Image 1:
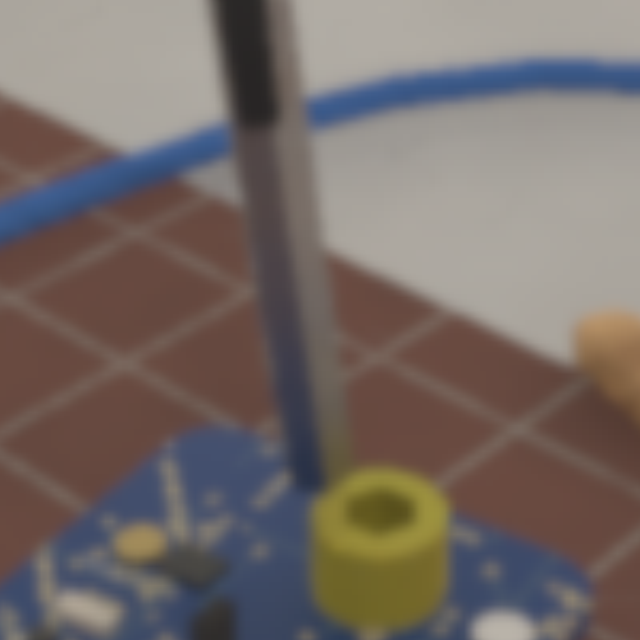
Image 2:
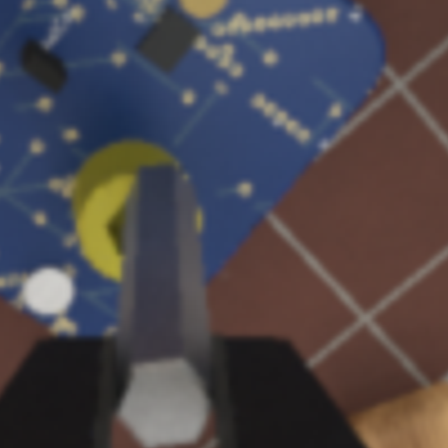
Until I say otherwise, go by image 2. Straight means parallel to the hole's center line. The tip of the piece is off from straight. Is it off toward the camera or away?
away
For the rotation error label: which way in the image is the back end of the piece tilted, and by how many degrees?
Left, 5°
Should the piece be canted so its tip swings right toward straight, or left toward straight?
Left
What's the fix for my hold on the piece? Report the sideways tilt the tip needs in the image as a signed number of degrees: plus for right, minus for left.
-5°
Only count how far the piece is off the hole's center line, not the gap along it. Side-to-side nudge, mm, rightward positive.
-4.1 mm
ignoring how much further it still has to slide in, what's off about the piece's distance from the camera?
it's too close
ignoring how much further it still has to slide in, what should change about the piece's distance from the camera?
make it farther
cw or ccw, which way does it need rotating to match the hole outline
cw
